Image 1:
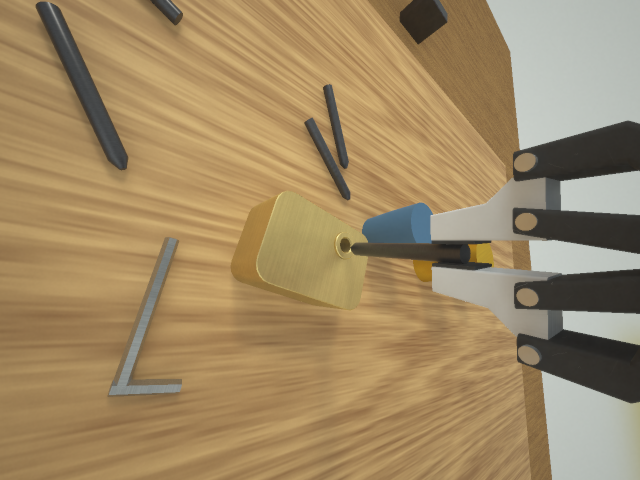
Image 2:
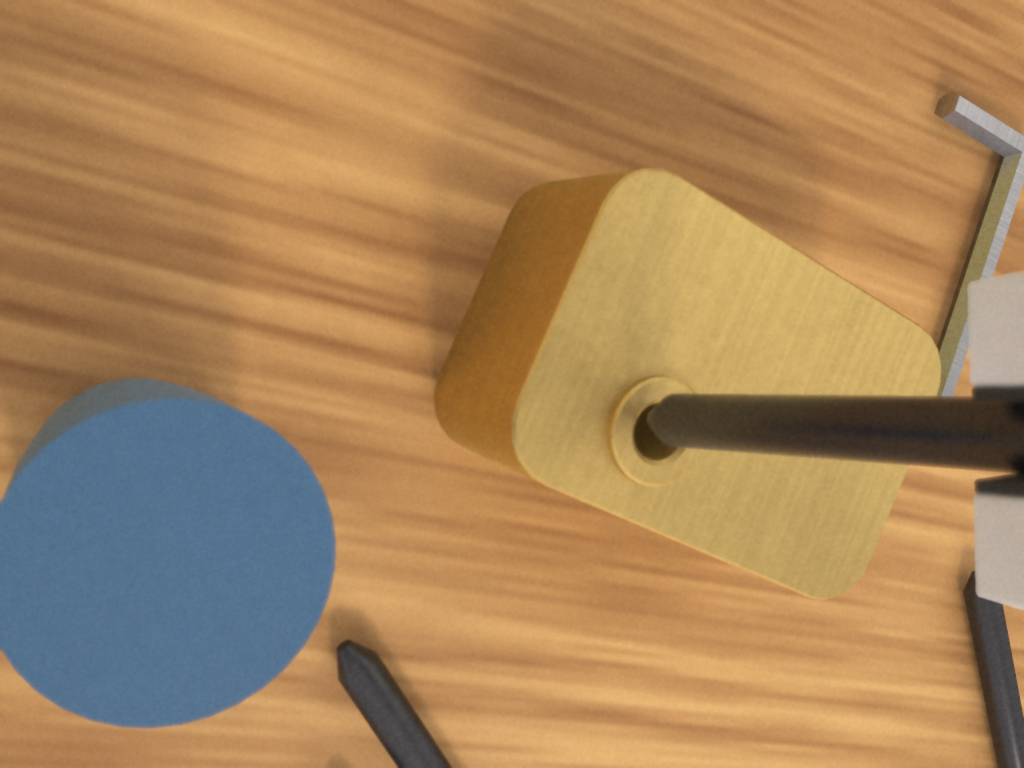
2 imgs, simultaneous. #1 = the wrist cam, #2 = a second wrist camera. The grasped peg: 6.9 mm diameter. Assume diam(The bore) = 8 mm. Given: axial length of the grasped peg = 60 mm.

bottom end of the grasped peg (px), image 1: [352, 248]
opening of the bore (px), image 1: [346, 245]
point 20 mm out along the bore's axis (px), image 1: [375, 241]
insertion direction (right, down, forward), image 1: [-0.63, 0.12, 0.77]
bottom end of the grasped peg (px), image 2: [654, 419]
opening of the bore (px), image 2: [661, 432]
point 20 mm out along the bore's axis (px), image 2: [753, 458]
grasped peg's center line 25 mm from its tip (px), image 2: [798, 425]
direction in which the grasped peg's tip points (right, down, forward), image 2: [-0.53, 0.00, 0.85]
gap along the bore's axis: 2 mm
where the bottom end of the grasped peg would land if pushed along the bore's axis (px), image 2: [647, 417]
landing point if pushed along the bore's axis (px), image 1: [349, 249]

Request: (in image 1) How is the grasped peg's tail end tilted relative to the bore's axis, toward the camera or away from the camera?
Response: toward

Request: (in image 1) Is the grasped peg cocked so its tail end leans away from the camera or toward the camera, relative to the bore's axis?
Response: toward

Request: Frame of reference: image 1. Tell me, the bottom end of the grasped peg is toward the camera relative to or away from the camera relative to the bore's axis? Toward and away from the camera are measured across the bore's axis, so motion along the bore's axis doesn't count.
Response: away

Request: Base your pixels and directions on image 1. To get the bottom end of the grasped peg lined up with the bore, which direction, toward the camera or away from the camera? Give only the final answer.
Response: toward

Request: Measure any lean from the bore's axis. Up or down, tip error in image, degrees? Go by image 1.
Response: Up 6.0°

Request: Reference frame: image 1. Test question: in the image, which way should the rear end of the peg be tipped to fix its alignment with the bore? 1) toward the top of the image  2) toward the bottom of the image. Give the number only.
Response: 1
